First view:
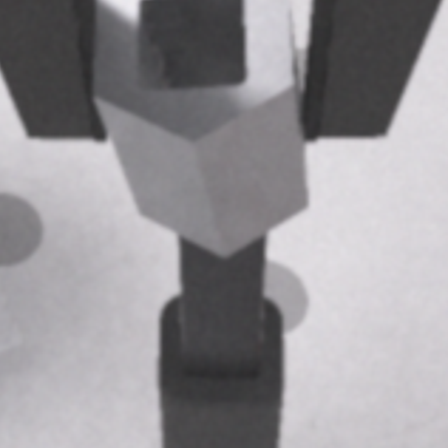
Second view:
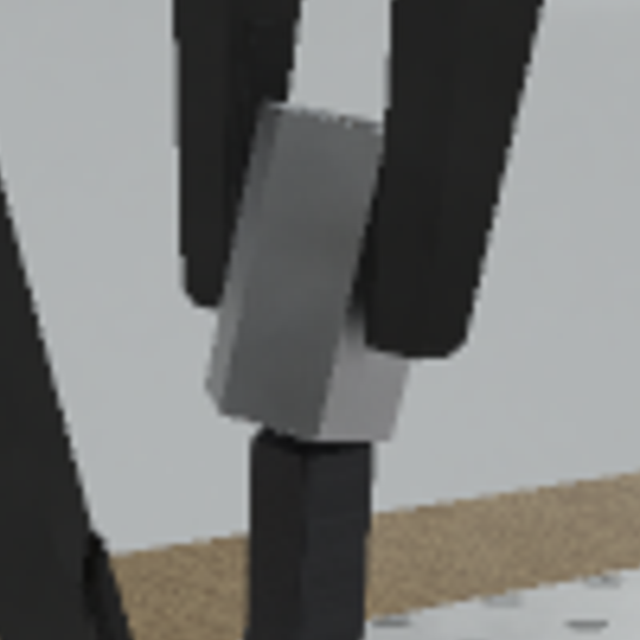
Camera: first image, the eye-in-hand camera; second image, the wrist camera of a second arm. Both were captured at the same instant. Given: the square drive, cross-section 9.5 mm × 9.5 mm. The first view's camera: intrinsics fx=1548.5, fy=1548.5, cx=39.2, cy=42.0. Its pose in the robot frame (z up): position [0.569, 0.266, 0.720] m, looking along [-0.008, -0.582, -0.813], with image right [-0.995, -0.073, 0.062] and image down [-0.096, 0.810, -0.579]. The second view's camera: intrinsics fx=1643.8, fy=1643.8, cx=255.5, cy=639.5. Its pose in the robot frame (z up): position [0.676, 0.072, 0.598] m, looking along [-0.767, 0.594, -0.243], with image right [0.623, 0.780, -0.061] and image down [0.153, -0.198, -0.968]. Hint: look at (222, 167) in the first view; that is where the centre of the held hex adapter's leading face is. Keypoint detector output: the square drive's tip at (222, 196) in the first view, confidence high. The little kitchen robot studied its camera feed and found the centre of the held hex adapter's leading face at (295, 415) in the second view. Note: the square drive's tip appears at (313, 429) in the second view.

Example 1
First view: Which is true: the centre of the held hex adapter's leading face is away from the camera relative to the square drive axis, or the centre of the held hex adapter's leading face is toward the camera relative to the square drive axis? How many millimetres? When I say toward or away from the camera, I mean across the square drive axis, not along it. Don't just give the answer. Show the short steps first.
The first view: leading end at (222, 167), square drive at (222, 196)
The second view: leading end at (295, 415), square drive at (313, 429)
Let g be the gap along the axis, d the offset away from the first view's camera, and s the offset to the right in the first view
s ≈ 0.0 mm
In the first view it looks 3.0 mm out along the axis: 0.5 g + 0.86 d = 3.0
In the second view it looks 1.3 mm out along the axis: 0.97 g - 0.15 d + 0.18 s = 1.3
Solving: g = 1.7 mm, d = 2.5 mm
Answer: 2.5 mm away

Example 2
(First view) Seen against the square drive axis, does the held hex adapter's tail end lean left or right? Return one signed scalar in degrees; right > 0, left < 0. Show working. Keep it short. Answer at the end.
Leading end at (222, 167)
20 mm back along its center line: (202, 84)
If it were straight, that would be at (223, 59)
The difference has a component of 21.1 px left
At about 10.49 px/mm, that's 21.1 / 10.49 = 2.0 mm
Its tail end leans asin(2.0 / 20) = 6° that way, so its leading end points right
Answer: -6

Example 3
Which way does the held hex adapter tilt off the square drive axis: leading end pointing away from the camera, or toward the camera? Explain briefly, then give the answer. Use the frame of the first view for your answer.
Leading end at (222, 167)
20 mm back along its center line: (202, 84)
If it were straight, that would be at (223, 59)
The difference has a component of 23.6 px toward the camera
At about 8.56 px/mm, that's 23.6 / 8.56 = 2.8 mm
Its tail end leans asin(2.8 / 20) = 8° that way, so its leading end points away from the camera
Answer: Away
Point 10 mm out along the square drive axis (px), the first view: (223, 146)
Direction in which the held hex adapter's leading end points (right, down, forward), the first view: [0.20, 0.47, 0.86]
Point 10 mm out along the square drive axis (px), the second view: (318, 332)
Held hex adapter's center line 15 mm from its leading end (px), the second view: (328, 269)
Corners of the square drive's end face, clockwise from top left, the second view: (259, 426), (317, 417), (367, 432), (309, 442)
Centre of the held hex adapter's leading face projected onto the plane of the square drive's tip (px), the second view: (295, 432)
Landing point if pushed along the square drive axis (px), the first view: (222, 176)
